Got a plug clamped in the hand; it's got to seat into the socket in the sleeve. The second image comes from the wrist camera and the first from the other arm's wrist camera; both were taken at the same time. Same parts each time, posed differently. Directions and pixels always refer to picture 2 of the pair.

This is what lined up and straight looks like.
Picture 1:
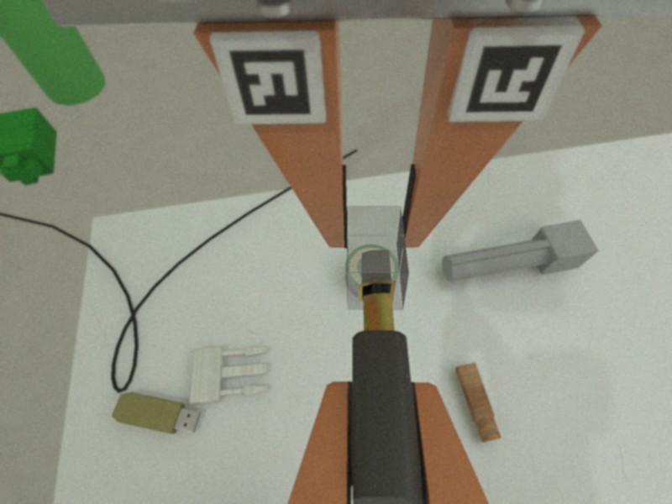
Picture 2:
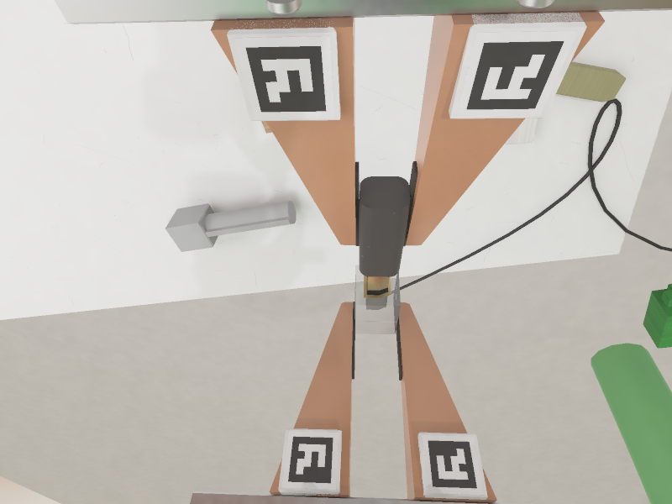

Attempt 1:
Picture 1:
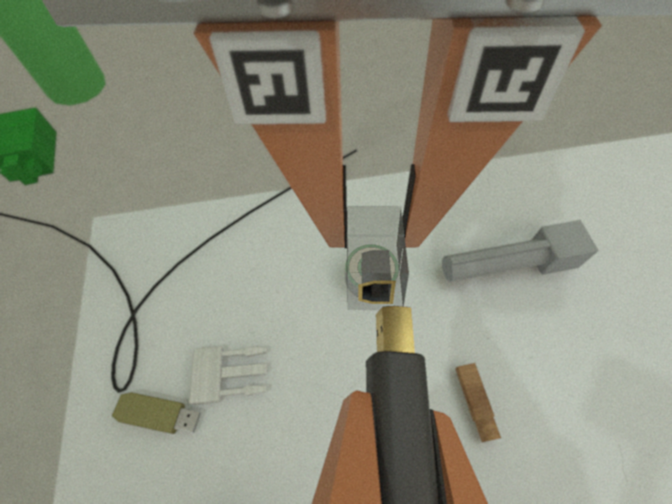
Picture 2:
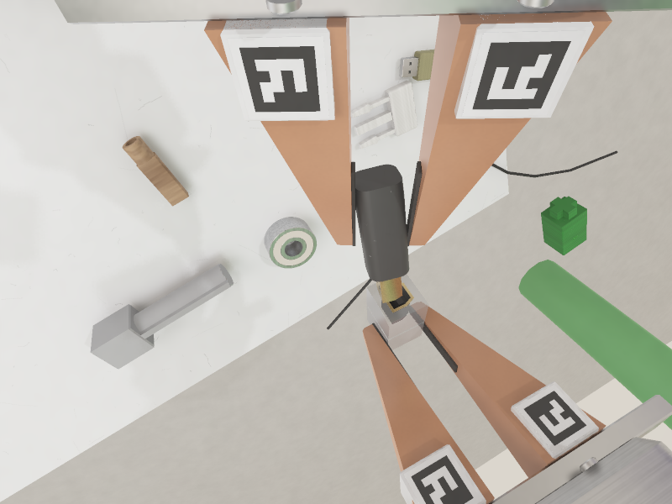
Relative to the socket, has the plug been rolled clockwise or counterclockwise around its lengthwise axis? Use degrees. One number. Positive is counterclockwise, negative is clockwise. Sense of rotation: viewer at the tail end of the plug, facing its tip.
-14
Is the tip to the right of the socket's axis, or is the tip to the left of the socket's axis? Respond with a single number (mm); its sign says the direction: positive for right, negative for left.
-3
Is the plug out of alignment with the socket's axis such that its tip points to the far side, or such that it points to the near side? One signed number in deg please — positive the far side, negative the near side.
-11
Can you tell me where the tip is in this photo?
[390, 292]
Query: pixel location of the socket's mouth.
[397, 295]
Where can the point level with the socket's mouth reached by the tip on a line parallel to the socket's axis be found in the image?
[389, 301]
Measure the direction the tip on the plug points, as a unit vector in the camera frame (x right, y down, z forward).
[0.16, 0.74, 0.66]

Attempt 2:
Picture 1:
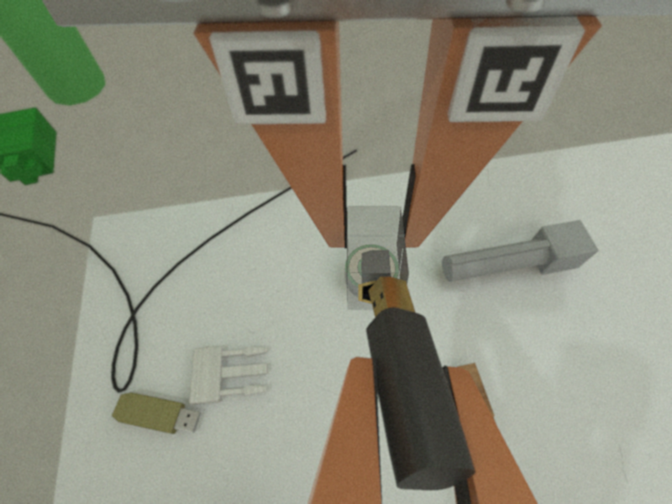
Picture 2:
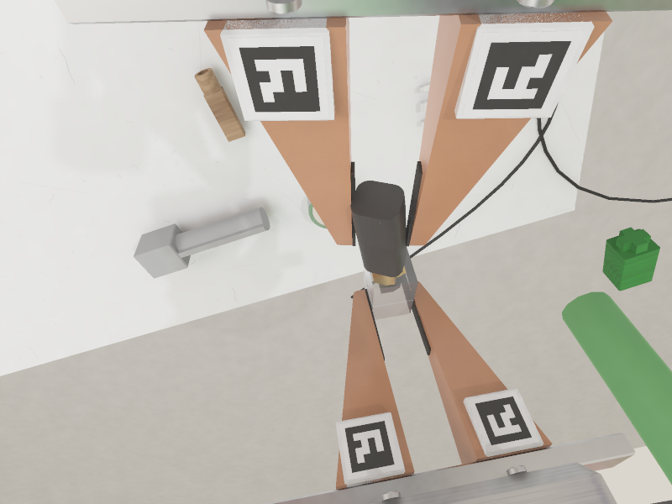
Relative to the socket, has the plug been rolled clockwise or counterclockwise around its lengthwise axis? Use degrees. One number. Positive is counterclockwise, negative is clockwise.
-29
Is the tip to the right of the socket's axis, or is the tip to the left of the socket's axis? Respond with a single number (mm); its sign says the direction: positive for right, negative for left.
-1
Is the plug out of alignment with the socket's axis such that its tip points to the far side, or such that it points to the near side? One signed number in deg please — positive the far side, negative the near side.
6
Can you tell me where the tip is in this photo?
[387, 275]
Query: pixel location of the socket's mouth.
[390, 266]
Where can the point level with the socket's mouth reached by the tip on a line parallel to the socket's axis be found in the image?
[386, 276]
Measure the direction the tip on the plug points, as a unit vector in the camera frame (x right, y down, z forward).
[0.16, 0.47, 0.87]

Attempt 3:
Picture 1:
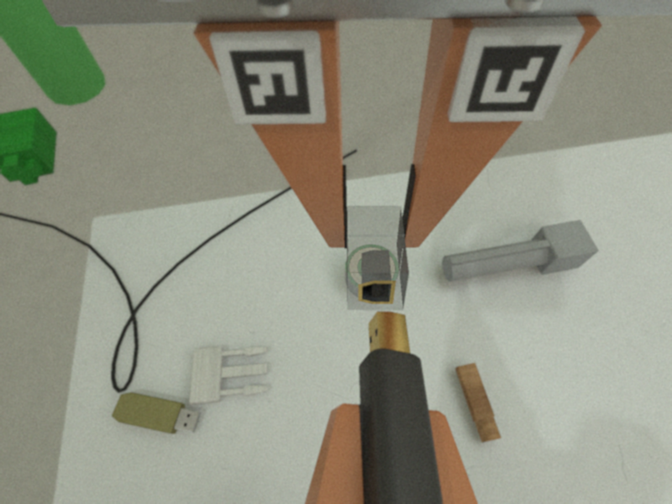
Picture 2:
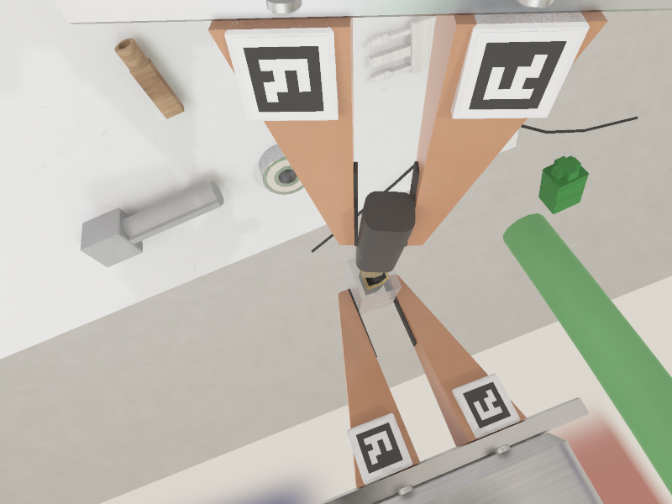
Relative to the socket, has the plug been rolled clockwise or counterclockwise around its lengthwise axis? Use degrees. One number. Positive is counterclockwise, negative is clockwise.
-21
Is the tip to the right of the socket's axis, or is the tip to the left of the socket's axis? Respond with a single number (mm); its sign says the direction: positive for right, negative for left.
-2
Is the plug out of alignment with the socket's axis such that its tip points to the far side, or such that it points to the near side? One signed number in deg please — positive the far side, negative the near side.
2
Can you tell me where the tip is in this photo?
[371, 267]
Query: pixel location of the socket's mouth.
[374, 273]
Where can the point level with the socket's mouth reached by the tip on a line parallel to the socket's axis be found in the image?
[369, 275]
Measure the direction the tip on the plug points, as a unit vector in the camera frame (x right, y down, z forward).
[-0.02, 0.34, 0.94]

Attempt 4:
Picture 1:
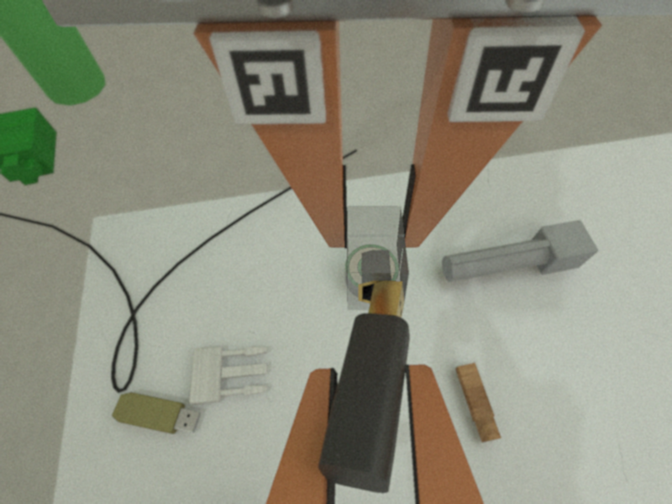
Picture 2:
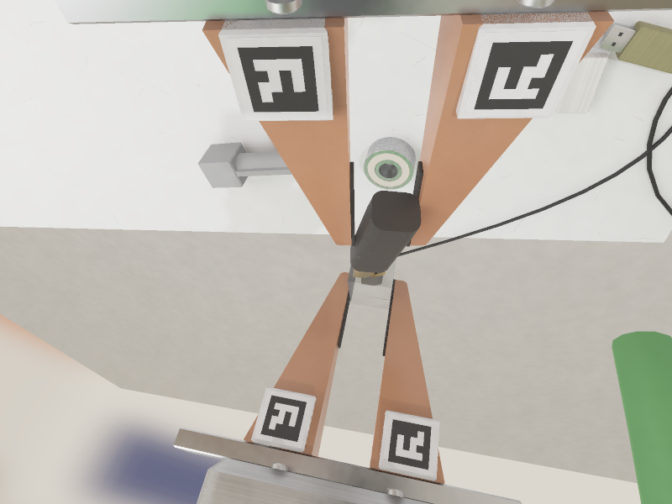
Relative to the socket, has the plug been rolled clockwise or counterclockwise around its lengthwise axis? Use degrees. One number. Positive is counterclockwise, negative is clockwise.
9
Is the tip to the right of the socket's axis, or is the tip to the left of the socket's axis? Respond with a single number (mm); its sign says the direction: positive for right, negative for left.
-4
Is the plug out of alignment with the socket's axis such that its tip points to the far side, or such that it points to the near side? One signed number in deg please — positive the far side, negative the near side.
5
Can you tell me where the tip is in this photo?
[362, 267]
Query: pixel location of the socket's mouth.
[373, 263]
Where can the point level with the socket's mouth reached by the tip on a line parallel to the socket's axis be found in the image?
[363, 268]
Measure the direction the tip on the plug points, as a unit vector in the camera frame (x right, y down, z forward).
[-0.13, 0.34, 0.93]
